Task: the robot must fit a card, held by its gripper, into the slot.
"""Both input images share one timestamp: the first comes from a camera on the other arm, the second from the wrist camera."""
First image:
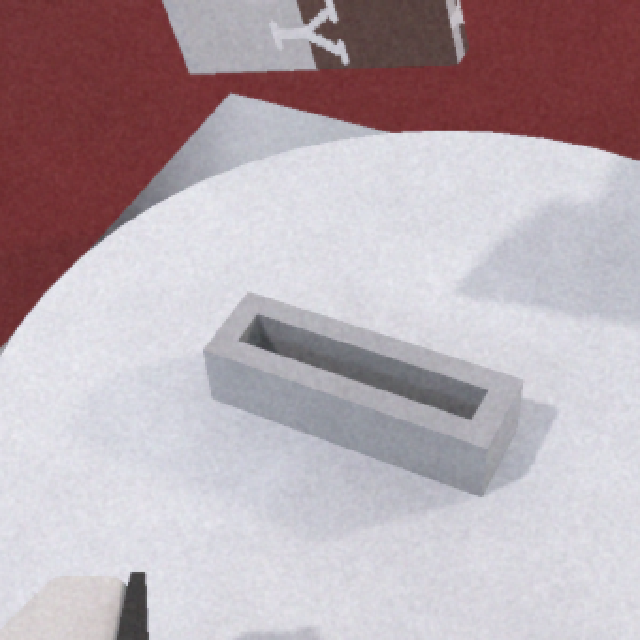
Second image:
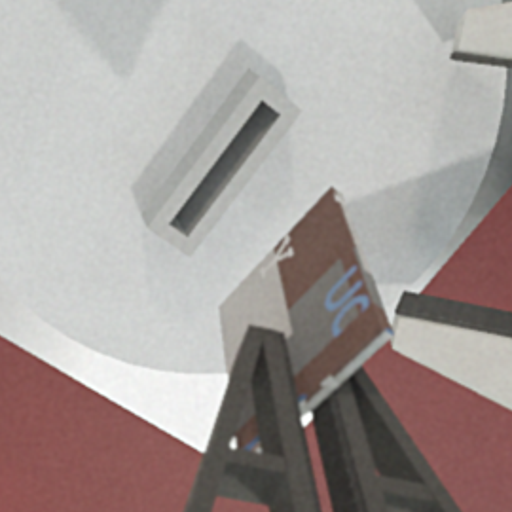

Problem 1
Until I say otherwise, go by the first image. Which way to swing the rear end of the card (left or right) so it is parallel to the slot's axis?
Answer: Right
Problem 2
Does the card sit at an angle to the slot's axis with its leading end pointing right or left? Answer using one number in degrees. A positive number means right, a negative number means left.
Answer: 13
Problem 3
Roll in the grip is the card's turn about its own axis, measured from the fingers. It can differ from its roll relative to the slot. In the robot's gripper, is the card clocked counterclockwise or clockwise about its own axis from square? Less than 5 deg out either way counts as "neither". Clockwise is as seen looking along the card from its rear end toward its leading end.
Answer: Clockwise
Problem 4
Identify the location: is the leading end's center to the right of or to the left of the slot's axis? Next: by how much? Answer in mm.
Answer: 2.4 mm left
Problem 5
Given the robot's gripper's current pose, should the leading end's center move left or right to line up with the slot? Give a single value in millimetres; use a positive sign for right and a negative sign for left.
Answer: 2.4
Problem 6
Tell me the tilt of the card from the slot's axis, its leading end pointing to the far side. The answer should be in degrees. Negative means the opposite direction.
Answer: -6
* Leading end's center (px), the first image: (320, 64)
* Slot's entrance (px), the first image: (359, 364)
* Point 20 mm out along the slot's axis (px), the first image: (355, 211)
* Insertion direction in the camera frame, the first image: [0.09, 0.62, 0.78]
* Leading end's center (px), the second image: (277, 251)
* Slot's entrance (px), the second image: (223, 170)
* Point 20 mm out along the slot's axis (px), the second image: (253, 203)
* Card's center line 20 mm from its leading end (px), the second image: (297, 337)
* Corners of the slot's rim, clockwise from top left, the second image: (262, 99), (281, 114), (187, 237), (168, 224)
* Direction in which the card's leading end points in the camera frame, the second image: [-0.03, -0.62, 0.79]
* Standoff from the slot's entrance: 35.0 mm
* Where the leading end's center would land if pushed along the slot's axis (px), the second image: (222, 184)
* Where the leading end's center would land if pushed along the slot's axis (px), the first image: (335, 366)
